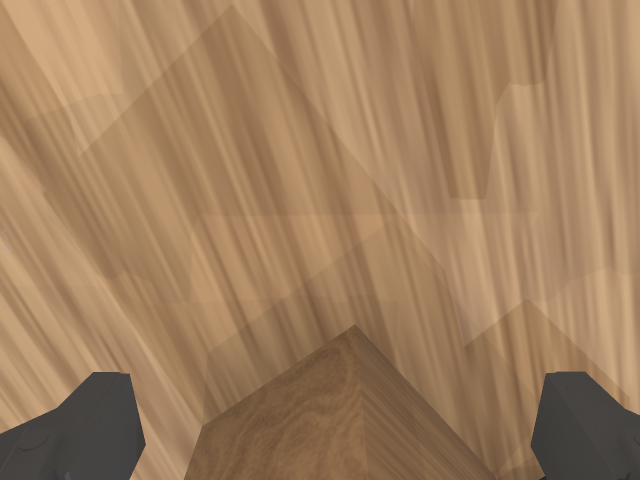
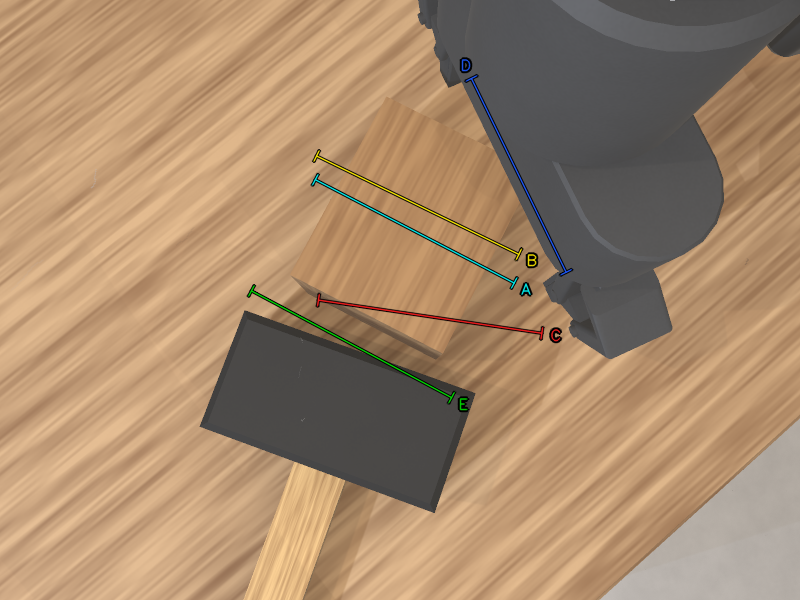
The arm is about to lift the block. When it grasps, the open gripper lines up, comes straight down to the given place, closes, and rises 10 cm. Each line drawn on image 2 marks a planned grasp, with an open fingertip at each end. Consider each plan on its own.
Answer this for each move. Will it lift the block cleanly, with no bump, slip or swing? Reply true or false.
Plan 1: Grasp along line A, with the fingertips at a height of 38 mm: true
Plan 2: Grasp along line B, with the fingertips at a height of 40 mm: true
